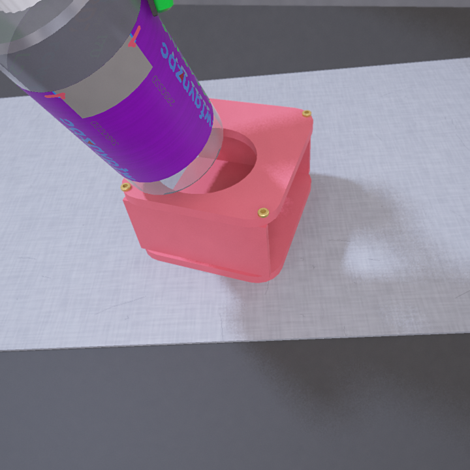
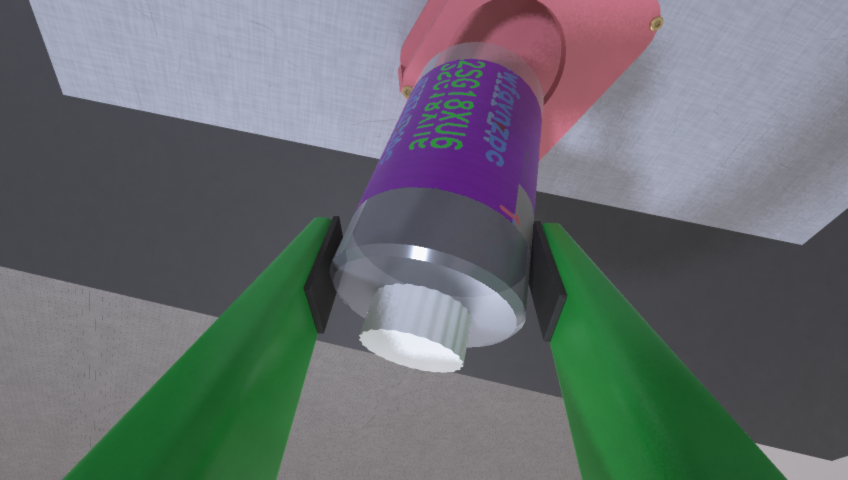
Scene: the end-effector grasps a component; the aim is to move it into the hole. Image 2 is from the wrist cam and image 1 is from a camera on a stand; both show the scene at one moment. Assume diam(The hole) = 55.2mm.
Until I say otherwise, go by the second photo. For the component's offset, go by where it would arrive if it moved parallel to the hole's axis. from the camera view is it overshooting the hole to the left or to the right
to the left

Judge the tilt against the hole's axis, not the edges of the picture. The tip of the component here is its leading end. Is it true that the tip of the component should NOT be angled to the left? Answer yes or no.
no

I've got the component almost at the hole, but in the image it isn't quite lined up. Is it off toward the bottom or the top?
bottom

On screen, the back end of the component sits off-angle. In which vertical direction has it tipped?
Down

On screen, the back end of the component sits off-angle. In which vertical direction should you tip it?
Up
